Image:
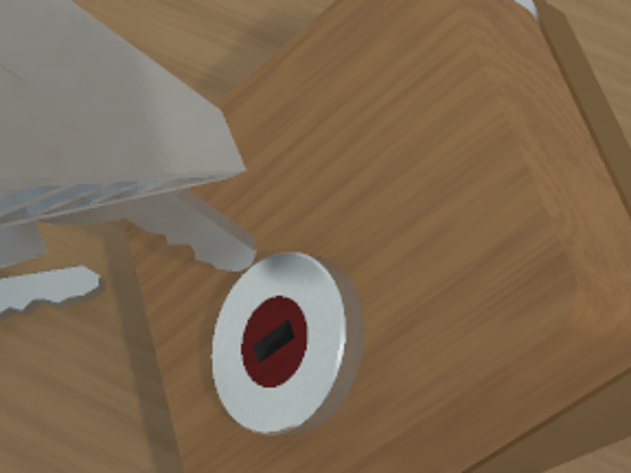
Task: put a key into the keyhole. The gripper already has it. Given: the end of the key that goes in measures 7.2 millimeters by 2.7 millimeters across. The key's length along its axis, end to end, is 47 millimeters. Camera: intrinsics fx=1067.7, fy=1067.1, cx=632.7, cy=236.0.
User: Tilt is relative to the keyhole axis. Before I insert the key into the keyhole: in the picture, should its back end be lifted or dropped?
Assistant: Dropped
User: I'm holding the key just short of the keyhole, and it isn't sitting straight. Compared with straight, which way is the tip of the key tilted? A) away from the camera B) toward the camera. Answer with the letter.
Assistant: A
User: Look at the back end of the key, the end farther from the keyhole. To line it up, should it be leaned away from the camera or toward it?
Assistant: Away
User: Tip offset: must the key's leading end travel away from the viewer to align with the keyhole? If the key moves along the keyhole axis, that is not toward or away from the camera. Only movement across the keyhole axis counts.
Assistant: No
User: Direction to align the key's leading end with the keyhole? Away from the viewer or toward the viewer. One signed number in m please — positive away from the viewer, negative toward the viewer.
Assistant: -0.0074
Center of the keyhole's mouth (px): (274, 341)
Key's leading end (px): (242, 260)
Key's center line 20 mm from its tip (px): (162, 206)
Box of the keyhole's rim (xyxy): [253, 318, 295, 364]
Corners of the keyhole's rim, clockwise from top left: (253, 345), (289, 318), (295, 337), (258, 364)
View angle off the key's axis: 37.0°
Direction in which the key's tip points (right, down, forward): [0.19, 0.37, 0.91]
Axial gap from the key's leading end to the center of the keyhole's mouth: 0.0023 m
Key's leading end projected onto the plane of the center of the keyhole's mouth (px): (255, 263)
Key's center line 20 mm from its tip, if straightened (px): (120, 234)
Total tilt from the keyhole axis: 20.2°
